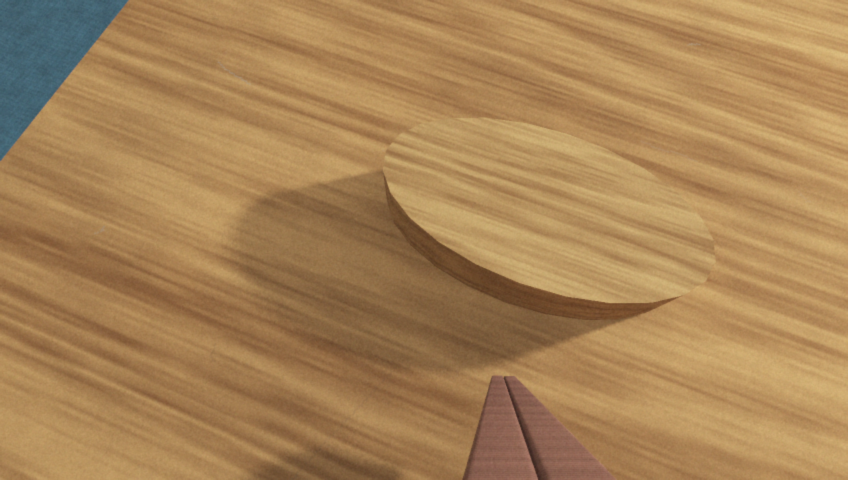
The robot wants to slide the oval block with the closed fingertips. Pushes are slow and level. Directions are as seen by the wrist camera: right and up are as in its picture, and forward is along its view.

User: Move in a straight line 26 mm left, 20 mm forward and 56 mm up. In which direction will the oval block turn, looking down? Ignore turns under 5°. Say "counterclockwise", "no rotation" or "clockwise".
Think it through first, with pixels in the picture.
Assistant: The push goes from [500, 403] to [390, 163].
In the picture, it goes mostly up.
The center of mass is at [535, 219]. Projected to the push's height, it's at [540, 210].
The push's line passes left of the center of mass.
Pushing up, left of the center of mass, turns it clockwise.
Answer: clockwise
